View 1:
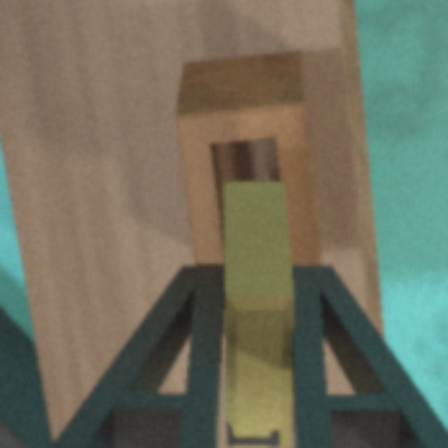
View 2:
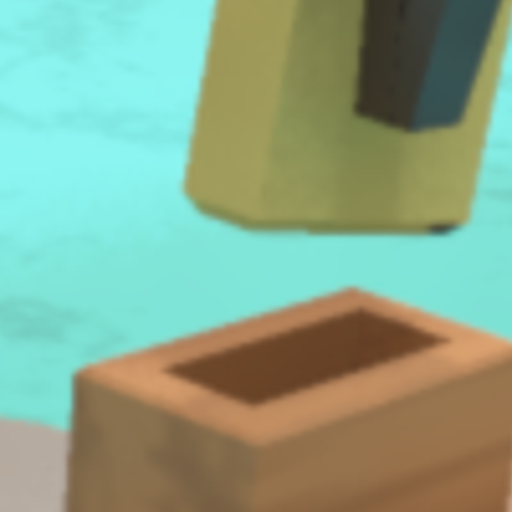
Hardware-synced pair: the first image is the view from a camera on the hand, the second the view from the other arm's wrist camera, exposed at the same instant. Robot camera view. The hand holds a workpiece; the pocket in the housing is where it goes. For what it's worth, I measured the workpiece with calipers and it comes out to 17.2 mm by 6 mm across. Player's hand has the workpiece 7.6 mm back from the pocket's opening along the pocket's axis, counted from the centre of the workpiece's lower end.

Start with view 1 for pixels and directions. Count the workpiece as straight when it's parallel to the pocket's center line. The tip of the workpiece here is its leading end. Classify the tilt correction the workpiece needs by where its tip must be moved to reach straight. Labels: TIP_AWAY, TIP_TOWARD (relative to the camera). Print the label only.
TIP_AWAY

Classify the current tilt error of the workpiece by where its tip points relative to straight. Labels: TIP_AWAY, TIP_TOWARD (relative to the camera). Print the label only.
TIP_TOWARD

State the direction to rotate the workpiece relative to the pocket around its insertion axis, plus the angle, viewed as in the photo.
counterclockwise, 7°

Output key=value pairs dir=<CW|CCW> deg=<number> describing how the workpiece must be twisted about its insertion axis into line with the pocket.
dir=CCW deg=7
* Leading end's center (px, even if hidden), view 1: (253, 250)
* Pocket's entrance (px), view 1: (252, 219)
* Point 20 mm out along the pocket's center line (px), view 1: (251, 298)
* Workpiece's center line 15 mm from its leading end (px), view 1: (257, 334)
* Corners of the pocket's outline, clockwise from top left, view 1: (209, 143), (276, 136), (293, 293), (229, 299)
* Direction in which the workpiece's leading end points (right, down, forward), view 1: [-0.03, -0.50, 0.86]
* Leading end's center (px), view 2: (324, 225)
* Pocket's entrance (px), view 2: (309, 354)
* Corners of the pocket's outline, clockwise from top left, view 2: (157, 370), (360, 307), (454, 340), (252, 407)
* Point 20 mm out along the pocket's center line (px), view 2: (346, 5)
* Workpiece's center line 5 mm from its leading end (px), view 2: (342, 137)
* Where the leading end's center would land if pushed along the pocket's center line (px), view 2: (311, 353)
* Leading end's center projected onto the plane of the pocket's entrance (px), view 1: (253, 222)
